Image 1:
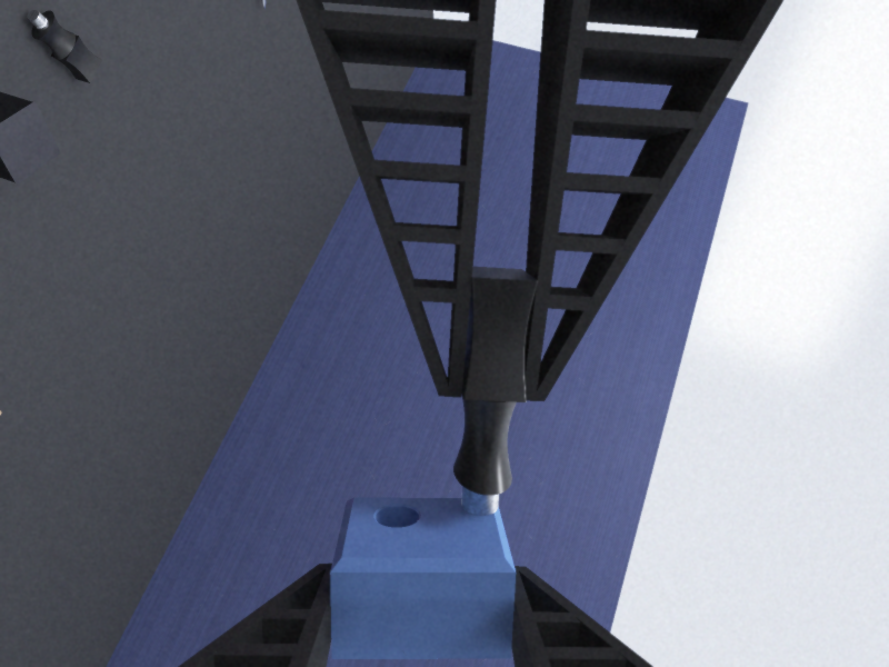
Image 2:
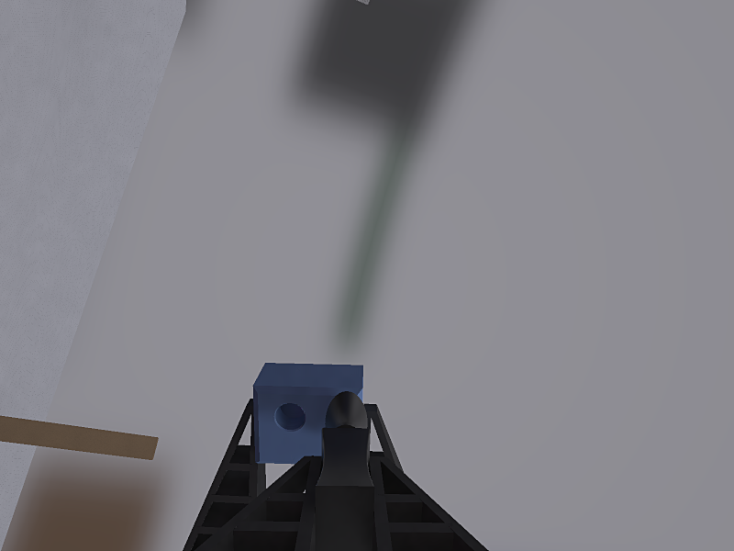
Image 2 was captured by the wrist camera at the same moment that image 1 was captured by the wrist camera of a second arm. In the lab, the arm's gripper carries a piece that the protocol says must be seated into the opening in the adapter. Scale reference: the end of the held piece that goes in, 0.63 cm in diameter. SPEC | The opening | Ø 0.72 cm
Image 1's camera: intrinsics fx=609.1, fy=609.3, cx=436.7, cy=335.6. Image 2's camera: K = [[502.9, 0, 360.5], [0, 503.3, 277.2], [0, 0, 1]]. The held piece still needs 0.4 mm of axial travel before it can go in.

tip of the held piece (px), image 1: [479, 506]
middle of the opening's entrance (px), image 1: [397, 515]
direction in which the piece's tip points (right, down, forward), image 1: [-0.06, 0.97, 0.22]
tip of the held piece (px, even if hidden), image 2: [346, 410]
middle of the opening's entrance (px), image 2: [289, 417]
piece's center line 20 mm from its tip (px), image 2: [345, 457]
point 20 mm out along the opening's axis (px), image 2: [274, 464]
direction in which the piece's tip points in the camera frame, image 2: [-0.02, -0.22, 0.98]
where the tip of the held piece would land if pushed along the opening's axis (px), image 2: [346, 410]
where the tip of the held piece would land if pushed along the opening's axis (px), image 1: [479, 508]

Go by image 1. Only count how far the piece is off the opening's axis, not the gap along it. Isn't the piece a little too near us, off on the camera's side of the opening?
No

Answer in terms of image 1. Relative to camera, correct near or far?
Near

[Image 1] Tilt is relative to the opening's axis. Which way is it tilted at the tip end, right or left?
left

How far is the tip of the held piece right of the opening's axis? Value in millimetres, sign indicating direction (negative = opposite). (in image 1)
13.7

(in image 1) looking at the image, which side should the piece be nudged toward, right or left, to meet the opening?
left
